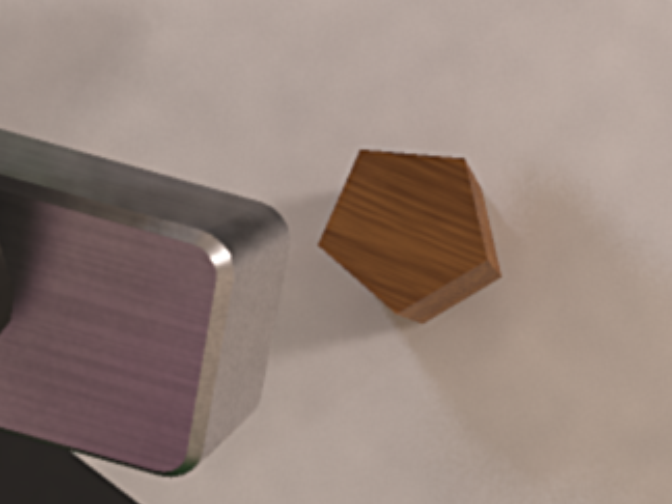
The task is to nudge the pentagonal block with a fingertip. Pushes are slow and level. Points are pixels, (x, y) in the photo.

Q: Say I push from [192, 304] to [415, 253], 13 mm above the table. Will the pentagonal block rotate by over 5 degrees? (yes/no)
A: no
